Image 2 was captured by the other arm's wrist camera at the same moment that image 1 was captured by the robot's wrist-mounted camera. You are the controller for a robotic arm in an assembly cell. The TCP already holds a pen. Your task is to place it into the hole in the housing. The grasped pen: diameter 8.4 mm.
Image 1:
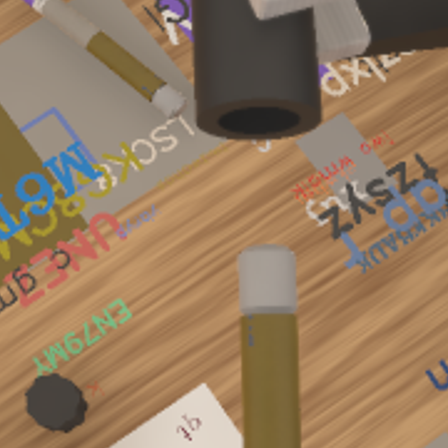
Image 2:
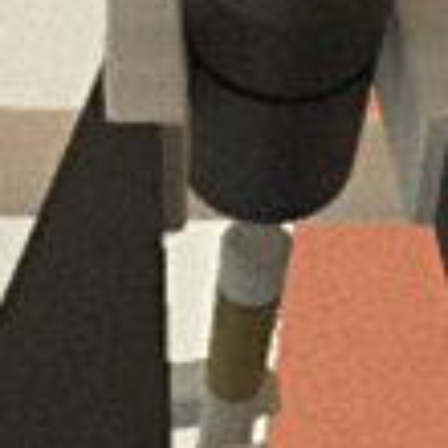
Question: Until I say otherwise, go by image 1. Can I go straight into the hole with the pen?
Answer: Yes. It's lined up and straight, so guide it straight in.
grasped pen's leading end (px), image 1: (266, 248)
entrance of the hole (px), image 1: (259, 121)
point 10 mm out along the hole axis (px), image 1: (262, 184)
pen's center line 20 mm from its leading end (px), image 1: (270, 386)
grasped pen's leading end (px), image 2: (256, 240)
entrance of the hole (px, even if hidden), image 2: (265, 147)
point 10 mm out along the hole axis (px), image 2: (258, 196)
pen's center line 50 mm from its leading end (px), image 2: (230, 404)
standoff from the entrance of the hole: 20 mm
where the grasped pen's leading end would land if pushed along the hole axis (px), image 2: (270, 149)
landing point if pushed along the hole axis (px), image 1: (260, 122)

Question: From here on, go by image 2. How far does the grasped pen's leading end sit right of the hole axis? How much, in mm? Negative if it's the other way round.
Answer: 1

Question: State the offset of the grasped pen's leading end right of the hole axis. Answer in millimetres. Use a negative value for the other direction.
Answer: 1
